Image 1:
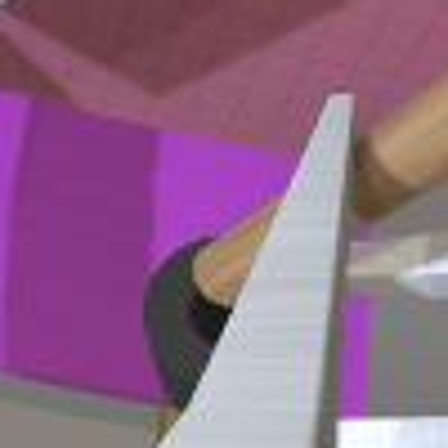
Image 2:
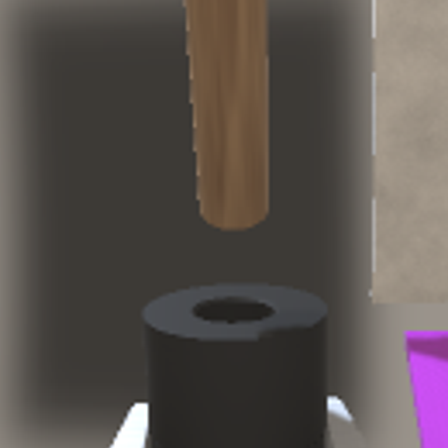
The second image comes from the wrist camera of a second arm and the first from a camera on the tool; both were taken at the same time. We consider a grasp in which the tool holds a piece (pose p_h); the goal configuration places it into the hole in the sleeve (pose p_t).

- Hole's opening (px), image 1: [228, 311]
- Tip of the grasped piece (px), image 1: [223, 274]
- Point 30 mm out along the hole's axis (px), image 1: [223, 222]
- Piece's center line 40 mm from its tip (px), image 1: [415, 149]
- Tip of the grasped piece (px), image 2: [234, 206]
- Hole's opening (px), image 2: [234, 309]
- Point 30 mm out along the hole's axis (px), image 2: [227, 66]
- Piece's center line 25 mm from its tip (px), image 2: [227, 25]
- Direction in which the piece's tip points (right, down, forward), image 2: [0.05, 0.79, 0.62]
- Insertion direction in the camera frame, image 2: [0.03, 0.99, 0.15]
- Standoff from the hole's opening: 13.0 mm
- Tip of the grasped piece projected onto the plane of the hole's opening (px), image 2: [237, 308]
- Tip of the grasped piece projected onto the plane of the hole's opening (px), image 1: [226, 309]

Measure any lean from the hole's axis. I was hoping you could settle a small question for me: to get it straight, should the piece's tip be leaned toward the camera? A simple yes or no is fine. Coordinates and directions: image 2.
Yes

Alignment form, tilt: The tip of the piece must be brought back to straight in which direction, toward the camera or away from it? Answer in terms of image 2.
The tip must be brought back 30° toward the camera.
